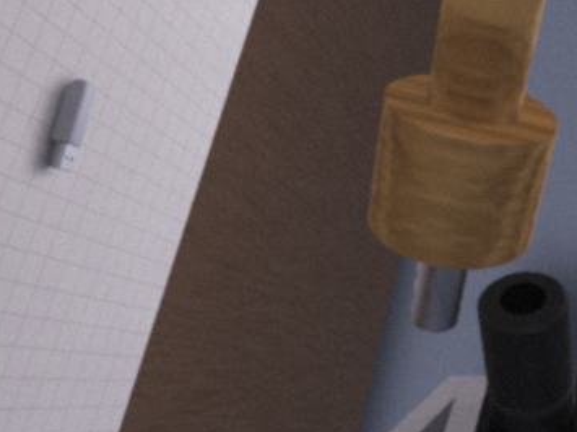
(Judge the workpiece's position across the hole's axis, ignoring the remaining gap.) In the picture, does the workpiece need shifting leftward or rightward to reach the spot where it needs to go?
It needs shifting rightward.
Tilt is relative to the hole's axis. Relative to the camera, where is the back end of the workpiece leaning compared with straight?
Away from the camera
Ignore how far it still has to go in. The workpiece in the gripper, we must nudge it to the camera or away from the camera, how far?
Away from the camera, 3.2 mm.
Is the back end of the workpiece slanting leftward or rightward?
It slants rightward.
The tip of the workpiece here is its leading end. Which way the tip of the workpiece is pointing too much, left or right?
It points too much to the left.
